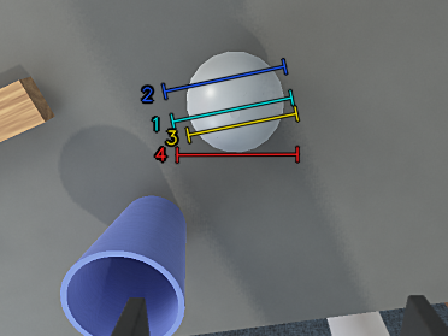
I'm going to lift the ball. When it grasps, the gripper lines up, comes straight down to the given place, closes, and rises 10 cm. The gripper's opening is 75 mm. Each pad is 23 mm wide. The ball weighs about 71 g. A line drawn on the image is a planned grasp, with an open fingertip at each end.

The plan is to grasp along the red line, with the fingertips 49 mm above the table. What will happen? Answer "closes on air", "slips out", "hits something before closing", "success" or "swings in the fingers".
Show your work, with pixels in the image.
Open fingertips: (177, 155) and (297, 154)
Way in: clear.
The fingers overlap it by 7 mm from their tips.
They meet a corner or a slope.
That's too steep for friction to hold.
Answer: slips out
